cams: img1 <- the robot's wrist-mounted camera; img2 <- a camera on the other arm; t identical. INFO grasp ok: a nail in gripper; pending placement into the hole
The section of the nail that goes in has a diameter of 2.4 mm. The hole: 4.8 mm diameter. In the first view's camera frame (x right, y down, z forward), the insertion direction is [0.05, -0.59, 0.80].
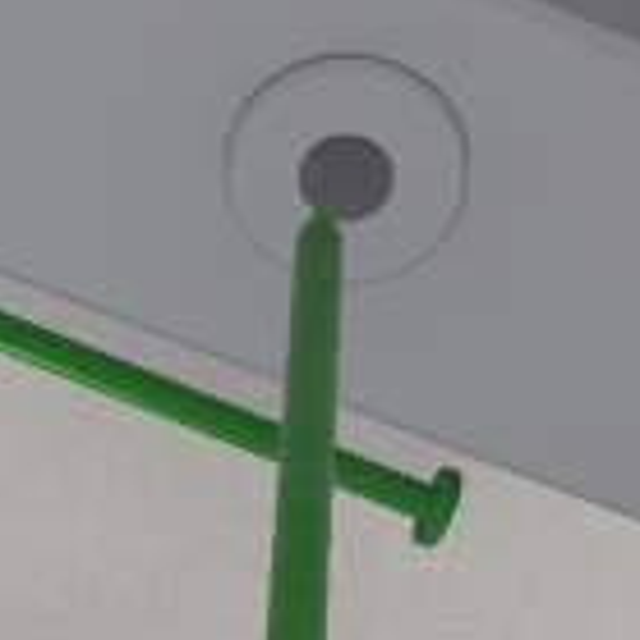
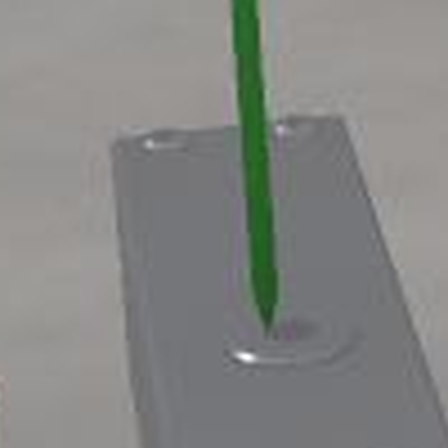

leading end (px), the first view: (321, 210)
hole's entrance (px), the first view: (346, 178)
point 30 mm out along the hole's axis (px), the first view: (331, 491)
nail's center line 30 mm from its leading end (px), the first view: (302, 528)
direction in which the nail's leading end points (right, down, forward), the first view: [0.05, -0.59, 0.80]
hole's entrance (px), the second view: (291, 331)
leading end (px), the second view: (268, 330)
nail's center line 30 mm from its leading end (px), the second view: (245, 18)
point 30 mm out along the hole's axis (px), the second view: (268, 19)
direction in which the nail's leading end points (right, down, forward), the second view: [0.03, 0.96, 0.29]
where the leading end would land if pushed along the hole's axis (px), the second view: (268, 331)
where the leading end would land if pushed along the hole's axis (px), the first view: (321, 209)
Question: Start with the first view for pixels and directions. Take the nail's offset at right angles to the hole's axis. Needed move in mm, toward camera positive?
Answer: 1.8 mm
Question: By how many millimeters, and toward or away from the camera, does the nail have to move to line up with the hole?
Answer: 1.8 mm toward the camera.
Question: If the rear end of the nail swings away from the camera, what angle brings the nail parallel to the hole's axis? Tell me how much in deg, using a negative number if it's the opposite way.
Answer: 0.0
